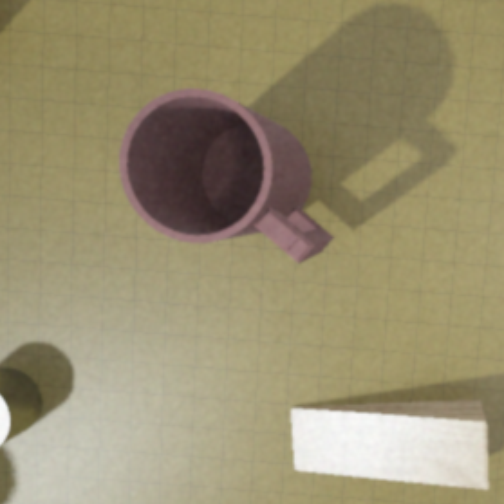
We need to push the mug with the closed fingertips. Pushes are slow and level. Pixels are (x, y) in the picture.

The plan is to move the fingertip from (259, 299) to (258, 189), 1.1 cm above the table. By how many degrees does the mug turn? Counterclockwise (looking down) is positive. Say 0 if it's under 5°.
0
